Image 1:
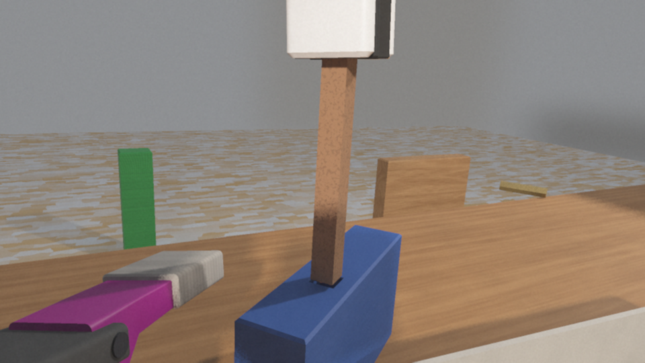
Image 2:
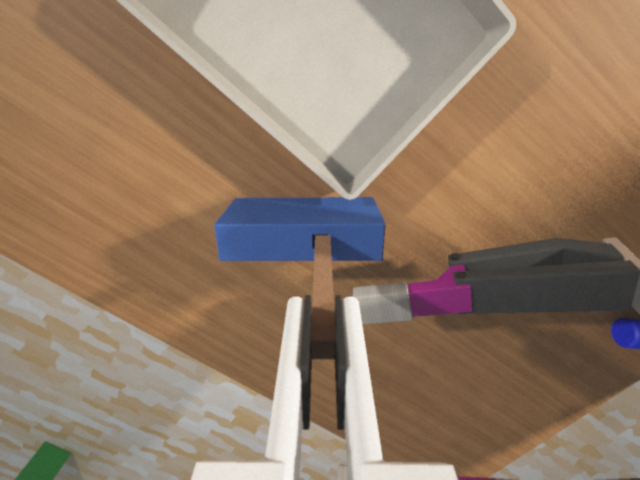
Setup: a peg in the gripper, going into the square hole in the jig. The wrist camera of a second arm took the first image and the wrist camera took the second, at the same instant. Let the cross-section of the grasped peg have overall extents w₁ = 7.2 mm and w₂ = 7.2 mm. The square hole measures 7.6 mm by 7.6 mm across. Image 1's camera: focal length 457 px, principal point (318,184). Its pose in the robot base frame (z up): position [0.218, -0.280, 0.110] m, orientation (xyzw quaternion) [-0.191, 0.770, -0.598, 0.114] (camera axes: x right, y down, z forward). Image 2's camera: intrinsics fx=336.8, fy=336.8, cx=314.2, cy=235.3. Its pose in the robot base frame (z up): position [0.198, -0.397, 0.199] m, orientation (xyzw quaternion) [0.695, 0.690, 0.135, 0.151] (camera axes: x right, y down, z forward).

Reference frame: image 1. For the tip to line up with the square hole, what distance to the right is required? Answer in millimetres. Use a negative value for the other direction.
0.1
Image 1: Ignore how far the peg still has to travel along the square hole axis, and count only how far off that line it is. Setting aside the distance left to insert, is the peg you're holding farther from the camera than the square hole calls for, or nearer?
Nearer
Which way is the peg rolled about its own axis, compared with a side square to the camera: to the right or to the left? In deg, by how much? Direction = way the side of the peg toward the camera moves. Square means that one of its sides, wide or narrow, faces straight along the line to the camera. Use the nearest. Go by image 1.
Left, 23 degrees
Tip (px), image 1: (326,278)
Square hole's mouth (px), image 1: (326,279)
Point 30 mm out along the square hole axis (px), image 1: (332,185)
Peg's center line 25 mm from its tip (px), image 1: (331,199)
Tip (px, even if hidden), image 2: (322,241)
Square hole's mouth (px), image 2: (320,241)
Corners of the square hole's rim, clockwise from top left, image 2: (312,234), (327,234), (327,248), (312,248)
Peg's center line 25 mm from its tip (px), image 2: (322,265)
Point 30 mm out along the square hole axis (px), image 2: (319,271)
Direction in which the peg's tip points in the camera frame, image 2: [0.02, -0.40, 0.92]
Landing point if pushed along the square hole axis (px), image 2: (322,240)
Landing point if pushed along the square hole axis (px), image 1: (326,281)
